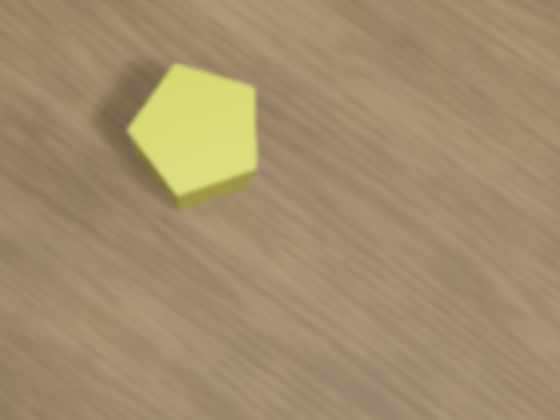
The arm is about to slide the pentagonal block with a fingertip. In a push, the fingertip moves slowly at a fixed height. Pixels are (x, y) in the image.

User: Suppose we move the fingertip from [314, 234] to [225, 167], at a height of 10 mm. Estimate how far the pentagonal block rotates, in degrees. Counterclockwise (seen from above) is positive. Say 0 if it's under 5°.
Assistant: 0

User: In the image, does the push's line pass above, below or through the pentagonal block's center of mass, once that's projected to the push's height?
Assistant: Through it

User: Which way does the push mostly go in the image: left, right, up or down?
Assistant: left
